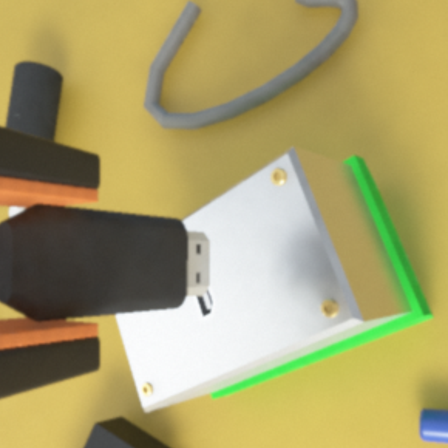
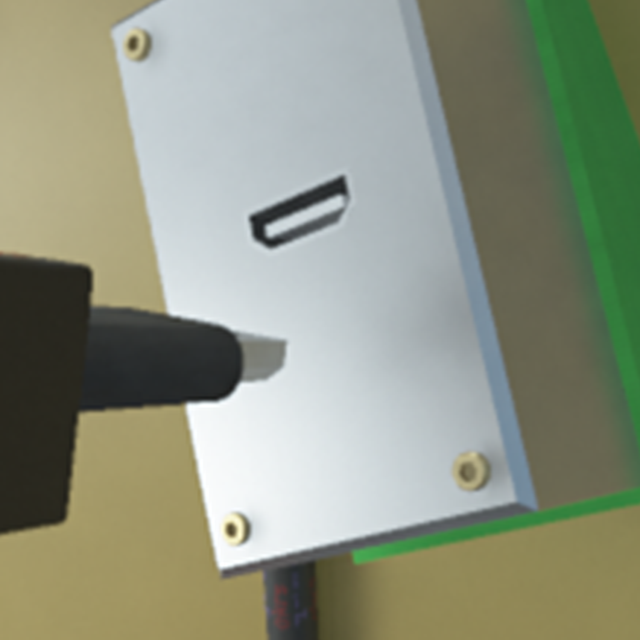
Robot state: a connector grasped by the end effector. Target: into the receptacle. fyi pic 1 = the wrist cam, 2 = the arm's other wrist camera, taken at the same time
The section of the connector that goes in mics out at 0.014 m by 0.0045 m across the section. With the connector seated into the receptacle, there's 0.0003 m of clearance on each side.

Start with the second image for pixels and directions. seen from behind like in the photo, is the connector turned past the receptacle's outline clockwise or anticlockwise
clockwise
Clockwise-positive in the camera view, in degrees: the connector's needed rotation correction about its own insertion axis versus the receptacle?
-24°
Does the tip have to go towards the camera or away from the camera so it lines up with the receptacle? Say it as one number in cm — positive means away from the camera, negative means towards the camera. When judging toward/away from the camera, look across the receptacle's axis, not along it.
0.57
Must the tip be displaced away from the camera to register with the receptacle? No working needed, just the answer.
Yes
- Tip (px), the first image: [202, 263]
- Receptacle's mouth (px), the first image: [200, 288]
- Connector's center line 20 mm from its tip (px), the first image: [136, 263]
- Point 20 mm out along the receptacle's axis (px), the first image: [144, 291]
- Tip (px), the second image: [232, 351]
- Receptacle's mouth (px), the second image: [299, 216]
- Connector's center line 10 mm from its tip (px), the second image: [164, 353]
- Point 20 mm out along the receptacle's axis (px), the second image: [181, 196]
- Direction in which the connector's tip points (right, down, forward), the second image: [0.56, -0.02, 0.83]
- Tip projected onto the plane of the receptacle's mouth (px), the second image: [328, 352]
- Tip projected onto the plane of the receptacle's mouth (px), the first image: [247, 263]
